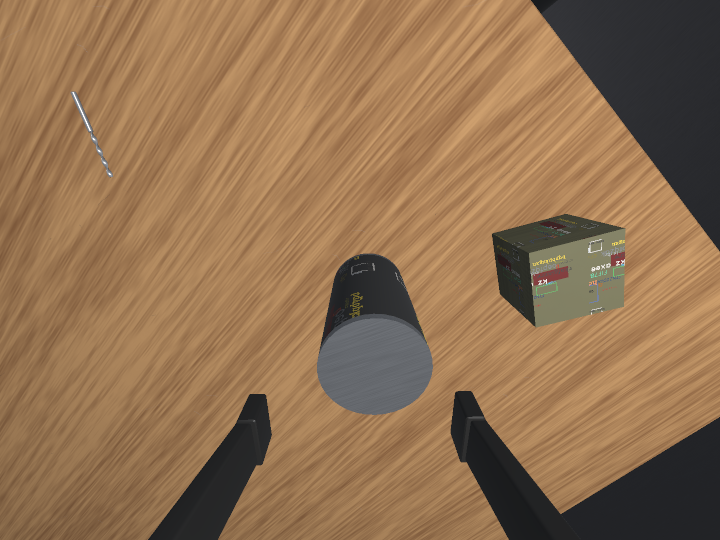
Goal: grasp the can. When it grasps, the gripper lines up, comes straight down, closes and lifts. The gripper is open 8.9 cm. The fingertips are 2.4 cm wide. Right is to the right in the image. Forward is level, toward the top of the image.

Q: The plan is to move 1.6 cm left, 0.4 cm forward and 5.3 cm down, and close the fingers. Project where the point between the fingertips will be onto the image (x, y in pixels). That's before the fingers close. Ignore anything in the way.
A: (334, 344)

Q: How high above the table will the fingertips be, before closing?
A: 9.7 cm

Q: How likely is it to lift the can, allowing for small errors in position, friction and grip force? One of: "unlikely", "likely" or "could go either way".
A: unlikely

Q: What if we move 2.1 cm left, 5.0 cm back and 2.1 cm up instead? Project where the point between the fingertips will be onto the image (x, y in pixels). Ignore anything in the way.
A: (316, 529)

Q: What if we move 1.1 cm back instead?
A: (360, 431)
